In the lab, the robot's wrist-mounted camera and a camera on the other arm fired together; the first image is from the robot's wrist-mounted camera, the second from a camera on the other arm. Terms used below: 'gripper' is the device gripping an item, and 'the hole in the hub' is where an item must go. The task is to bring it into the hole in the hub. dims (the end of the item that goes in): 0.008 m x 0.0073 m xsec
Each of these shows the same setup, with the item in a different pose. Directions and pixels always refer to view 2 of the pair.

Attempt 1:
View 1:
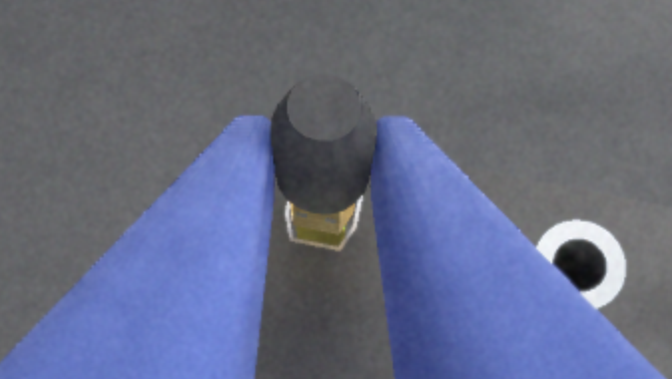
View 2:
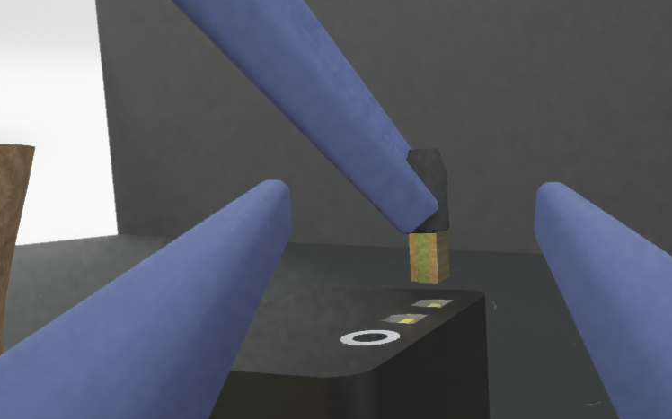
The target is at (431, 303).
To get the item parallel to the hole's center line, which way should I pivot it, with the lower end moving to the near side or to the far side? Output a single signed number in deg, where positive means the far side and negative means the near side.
0
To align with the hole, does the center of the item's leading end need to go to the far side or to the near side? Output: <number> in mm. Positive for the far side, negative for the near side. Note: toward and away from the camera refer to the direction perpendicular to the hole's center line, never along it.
0.0
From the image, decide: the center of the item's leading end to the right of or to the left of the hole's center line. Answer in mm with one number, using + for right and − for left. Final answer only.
-0.1
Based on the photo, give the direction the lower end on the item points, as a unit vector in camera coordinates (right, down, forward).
[0.05, 0.99, 0.10]

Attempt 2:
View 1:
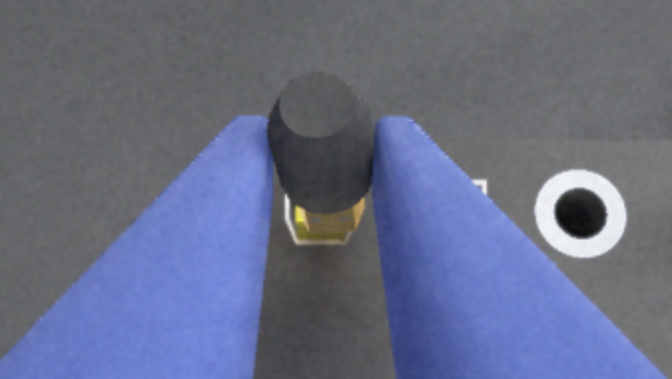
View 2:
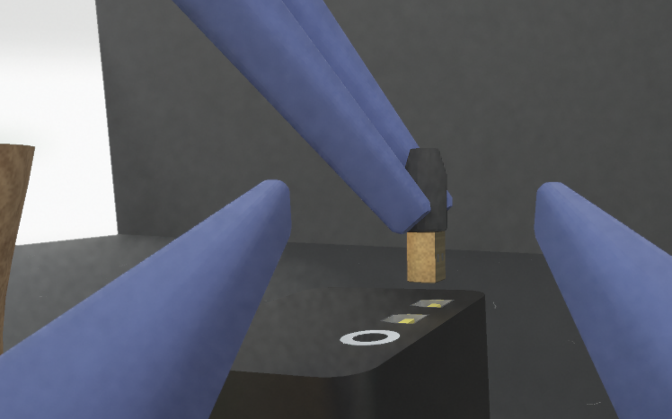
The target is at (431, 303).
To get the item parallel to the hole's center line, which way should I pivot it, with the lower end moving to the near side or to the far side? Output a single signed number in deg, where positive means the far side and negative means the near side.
3
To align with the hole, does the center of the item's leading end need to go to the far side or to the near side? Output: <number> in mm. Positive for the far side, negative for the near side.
0.9
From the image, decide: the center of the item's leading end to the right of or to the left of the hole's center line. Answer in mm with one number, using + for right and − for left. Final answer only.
-1.1
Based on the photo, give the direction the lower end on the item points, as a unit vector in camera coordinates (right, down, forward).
[0.01, 1.00, 0.05]

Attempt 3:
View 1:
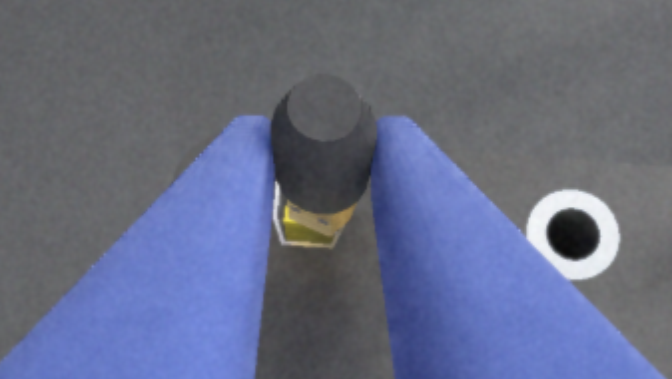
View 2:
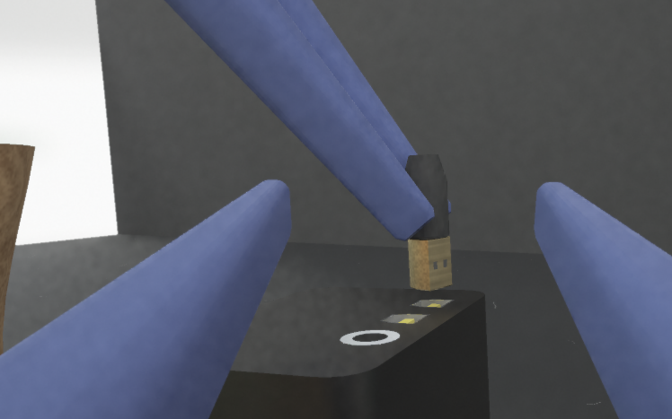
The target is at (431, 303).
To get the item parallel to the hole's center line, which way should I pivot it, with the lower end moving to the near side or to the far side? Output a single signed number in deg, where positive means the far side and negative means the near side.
0
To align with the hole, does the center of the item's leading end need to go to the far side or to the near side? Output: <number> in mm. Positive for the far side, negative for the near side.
1.4
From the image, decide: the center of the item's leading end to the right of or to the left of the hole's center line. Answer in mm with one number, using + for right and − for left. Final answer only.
-0.2
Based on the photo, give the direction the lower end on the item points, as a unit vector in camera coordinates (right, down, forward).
[0.05, 0.99, 0.10]

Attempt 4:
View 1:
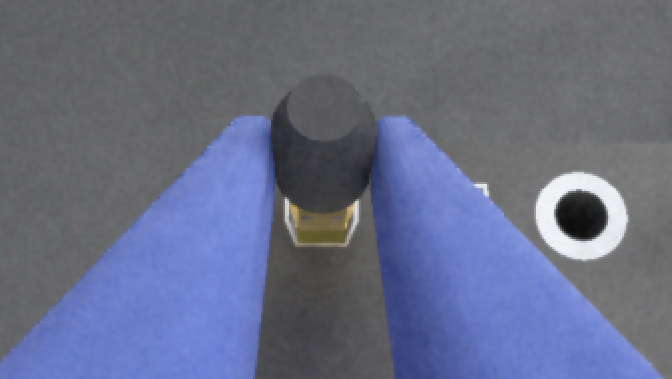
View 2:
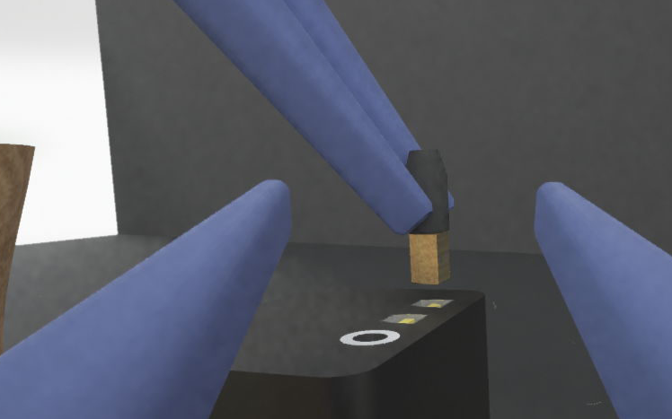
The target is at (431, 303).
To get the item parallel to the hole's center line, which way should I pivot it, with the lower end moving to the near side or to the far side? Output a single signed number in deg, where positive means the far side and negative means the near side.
0
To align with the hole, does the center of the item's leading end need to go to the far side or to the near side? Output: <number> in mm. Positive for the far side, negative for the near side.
0.0
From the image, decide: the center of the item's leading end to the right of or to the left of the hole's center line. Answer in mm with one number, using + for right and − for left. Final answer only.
0.0
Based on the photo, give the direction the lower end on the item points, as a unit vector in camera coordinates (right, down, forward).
[0.05, 0.99, 0.10]

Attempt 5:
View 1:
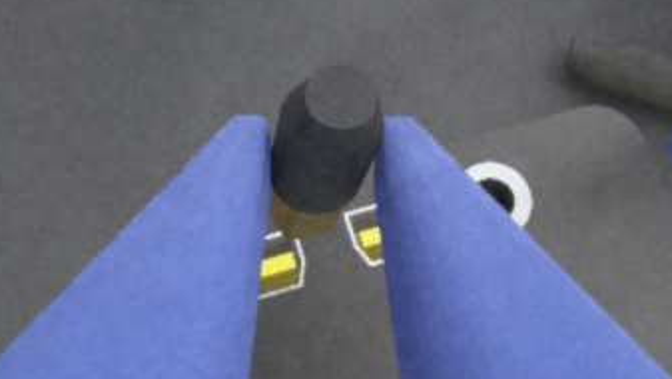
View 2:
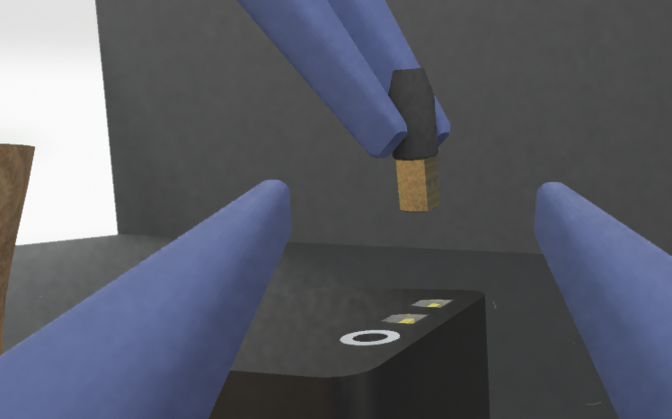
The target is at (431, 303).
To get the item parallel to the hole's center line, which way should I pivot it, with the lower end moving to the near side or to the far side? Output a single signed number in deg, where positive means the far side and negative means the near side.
-8
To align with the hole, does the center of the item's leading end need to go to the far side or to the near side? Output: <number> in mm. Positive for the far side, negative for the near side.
4.4
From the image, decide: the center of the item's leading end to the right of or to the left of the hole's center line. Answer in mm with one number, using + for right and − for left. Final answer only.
-1.7
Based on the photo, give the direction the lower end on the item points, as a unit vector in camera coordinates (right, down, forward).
[0.08, 0.97, 0.24]

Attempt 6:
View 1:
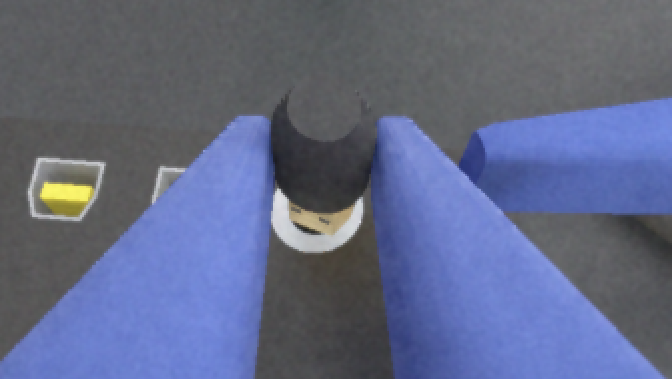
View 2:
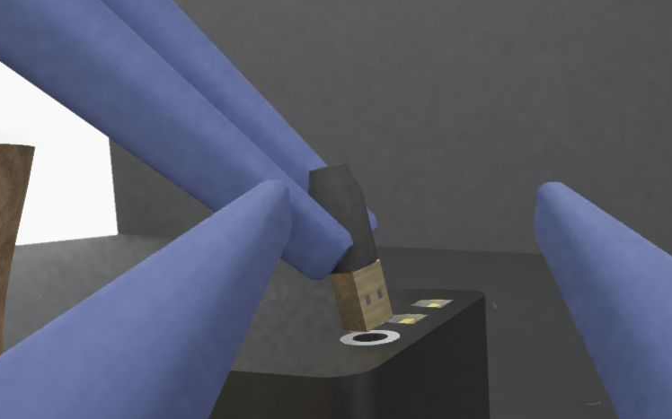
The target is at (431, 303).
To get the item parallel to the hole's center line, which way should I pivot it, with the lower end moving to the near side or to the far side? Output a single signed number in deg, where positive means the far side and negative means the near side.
-4
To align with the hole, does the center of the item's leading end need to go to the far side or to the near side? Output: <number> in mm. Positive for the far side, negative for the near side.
31.3
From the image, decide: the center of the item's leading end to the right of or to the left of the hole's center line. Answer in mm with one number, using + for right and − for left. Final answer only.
-14.1
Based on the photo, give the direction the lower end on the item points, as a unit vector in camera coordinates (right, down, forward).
[0.22, 0.96, 0.18]
